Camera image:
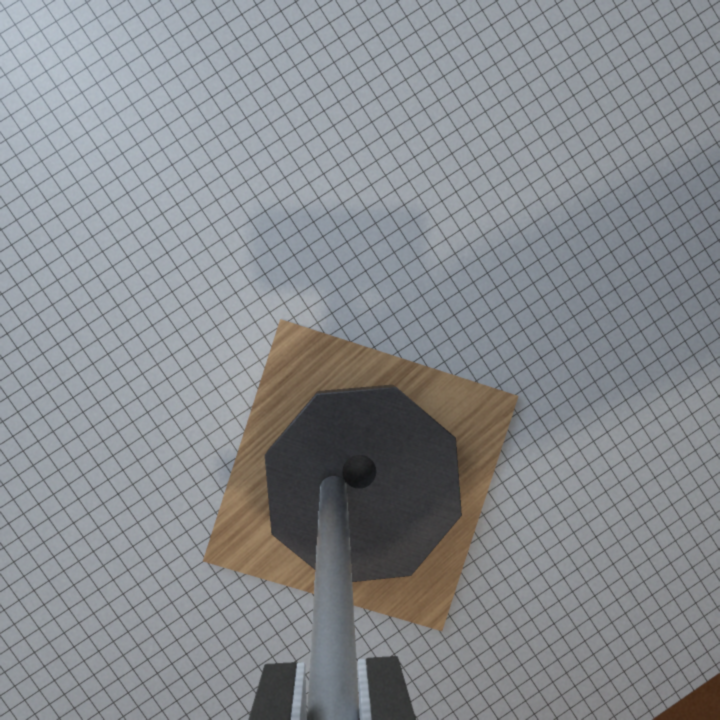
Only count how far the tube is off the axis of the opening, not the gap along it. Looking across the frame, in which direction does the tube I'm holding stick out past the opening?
To the left.

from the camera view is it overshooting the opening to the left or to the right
to the left

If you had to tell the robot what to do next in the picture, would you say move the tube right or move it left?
I'd say move it right.

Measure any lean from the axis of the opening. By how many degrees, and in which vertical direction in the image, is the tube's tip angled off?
10° up

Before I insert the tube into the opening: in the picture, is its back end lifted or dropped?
Dropped

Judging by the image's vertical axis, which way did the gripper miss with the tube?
Down

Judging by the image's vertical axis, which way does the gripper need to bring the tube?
Up
